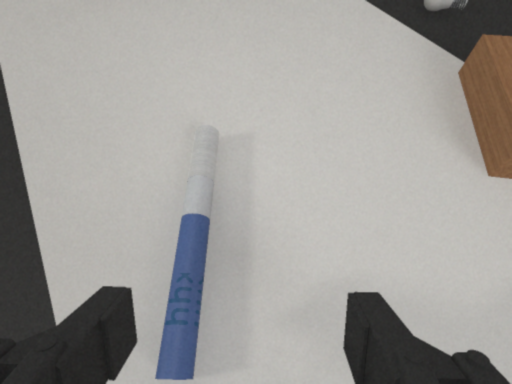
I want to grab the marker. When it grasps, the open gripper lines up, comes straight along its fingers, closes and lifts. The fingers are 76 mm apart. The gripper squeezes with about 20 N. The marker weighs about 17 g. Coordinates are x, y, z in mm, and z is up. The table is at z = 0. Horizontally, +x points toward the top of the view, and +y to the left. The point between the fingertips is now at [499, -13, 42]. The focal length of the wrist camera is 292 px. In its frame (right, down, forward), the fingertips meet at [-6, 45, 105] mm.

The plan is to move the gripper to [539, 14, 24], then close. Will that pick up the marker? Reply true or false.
false

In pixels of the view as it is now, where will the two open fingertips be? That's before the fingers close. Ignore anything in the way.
[111, 234] and [266, 236]
